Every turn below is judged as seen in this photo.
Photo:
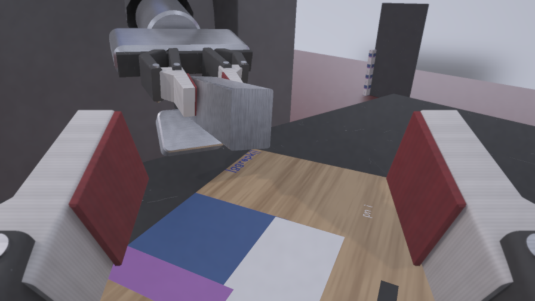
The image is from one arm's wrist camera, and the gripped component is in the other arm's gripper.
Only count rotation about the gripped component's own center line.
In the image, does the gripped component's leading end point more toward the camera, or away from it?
toward

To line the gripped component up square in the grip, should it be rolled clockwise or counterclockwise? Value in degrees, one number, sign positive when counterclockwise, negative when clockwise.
5
